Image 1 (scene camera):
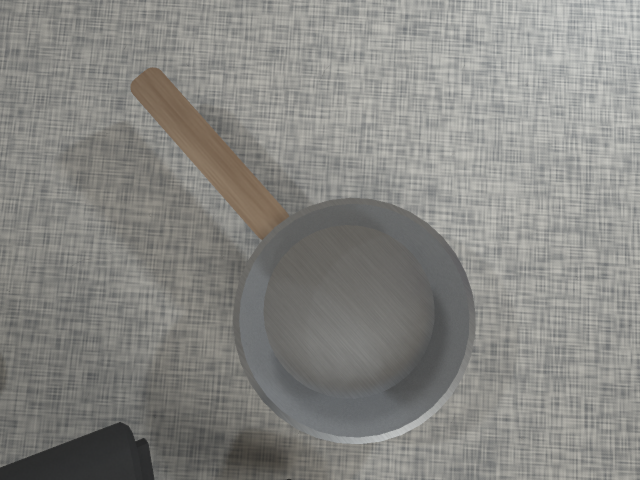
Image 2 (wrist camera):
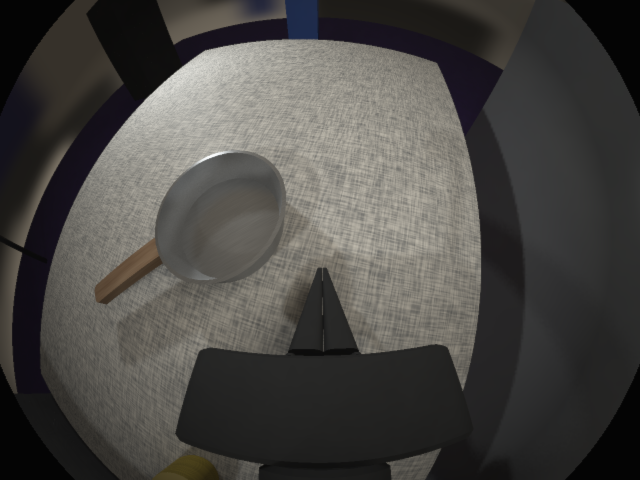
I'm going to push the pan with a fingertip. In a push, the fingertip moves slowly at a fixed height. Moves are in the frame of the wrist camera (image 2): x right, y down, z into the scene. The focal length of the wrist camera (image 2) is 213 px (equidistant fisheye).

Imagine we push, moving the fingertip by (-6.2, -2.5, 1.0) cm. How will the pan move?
It slides along with almost no turn.

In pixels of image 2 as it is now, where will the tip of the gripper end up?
(252, 243)

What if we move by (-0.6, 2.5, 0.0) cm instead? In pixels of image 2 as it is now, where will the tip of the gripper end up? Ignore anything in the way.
(315, 303)

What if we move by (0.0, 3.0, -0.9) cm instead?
(322, 313)
